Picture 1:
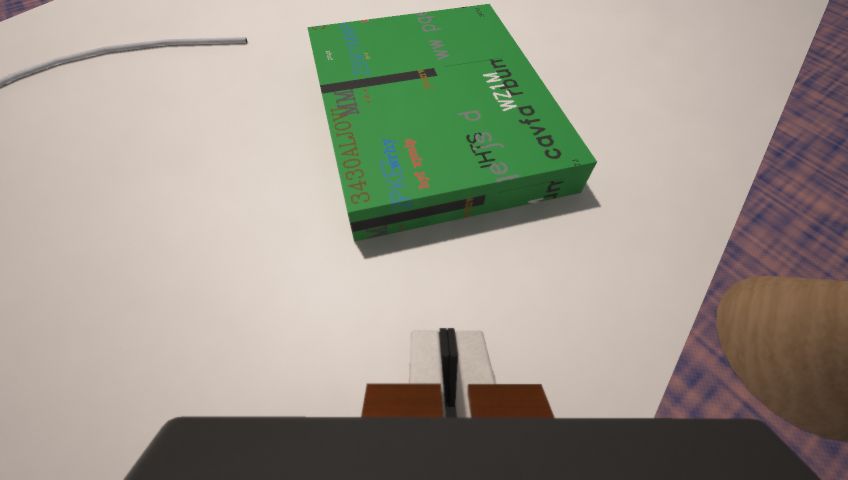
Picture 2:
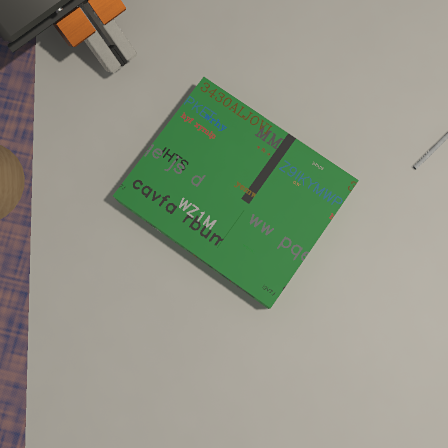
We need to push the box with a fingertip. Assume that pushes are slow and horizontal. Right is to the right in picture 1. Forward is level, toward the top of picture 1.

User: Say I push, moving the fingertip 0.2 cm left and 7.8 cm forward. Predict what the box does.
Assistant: It slides along with almost no turn.
